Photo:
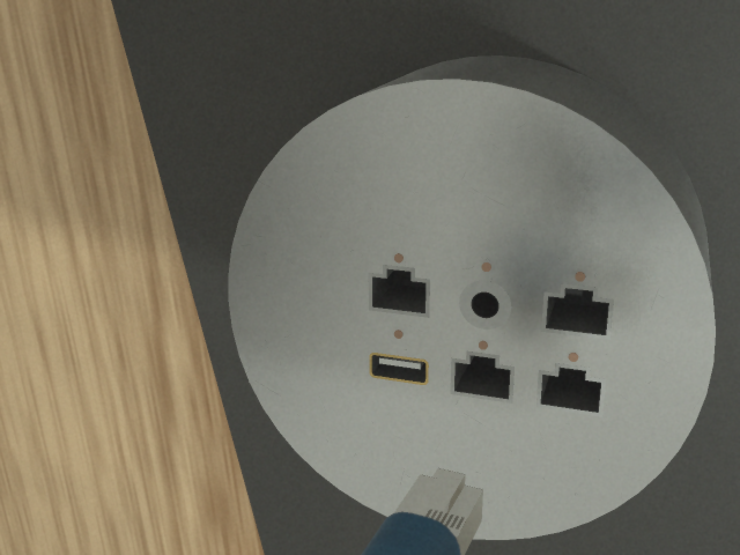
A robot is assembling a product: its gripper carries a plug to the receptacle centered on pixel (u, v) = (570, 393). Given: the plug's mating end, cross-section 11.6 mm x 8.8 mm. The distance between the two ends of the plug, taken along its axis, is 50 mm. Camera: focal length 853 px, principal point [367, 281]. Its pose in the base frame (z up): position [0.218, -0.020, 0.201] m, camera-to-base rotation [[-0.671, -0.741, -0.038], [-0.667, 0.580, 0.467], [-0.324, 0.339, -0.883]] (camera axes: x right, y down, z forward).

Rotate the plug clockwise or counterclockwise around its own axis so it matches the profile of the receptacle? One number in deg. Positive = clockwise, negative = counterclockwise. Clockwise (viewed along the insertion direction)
0

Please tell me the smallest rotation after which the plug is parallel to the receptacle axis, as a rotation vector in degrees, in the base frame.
[4, -3, 0]

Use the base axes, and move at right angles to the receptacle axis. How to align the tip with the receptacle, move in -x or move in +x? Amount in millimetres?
9.4 mm -x

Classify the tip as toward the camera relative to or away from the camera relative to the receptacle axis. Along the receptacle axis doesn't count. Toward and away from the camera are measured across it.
Away

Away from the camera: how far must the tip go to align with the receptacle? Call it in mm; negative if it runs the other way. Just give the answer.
-5.9

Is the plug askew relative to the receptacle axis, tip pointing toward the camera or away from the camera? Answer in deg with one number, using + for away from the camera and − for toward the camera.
-1

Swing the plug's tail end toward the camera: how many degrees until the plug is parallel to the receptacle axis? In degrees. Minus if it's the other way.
1

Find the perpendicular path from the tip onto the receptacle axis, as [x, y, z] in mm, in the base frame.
[-9.4, -13.1, 0.0]

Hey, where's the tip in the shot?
[451, 496]

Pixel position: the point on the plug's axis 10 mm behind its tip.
[431, 529]

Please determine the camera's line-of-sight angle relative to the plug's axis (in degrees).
39

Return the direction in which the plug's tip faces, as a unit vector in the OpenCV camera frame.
[0.41, -0.33, 0.85]

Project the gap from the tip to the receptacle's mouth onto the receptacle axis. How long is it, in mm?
40.5 mm

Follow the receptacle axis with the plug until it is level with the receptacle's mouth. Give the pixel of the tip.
[495, 392]

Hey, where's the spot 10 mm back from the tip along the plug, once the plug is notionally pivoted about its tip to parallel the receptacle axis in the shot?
[436, 530]

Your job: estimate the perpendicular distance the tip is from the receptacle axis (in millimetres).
16.1
